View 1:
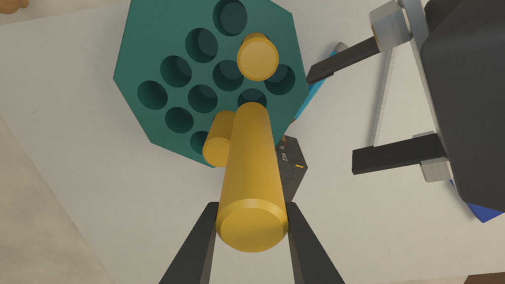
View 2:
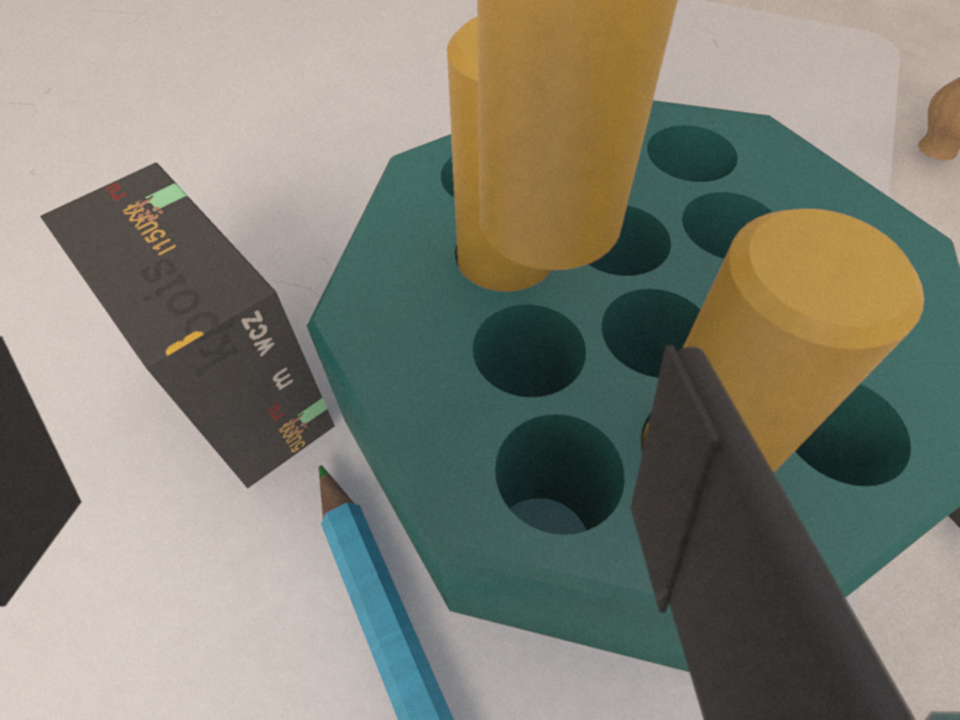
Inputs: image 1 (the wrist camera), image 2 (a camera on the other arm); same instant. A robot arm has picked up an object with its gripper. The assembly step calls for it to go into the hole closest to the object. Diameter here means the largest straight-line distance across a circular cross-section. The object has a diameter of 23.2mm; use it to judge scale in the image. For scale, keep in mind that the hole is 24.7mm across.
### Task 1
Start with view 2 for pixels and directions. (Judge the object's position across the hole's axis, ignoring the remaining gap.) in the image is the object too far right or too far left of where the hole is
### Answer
too far right
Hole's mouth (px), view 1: (252, 102)
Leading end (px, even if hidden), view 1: (251, 117)
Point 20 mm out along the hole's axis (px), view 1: (252, 111)
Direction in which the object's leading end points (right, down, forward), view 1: [0.00, -0.45, 0.89]
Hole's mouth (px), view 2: (529, 348)
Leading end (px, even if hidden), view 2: (549, 225)
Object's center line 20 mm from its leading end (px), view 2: (561, 119)
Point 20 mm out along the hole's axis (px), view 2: (535, 287)
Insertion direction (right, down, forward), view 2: [0.01, 0.56, 0.83]
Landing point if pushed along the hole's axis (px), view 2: (534, 350)
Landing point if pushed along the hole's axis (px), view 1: (251, 101)
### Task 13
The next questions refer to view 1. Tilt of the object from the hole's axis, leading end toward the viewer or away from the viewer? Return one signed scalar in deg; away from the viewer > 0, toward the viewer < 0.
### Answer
0
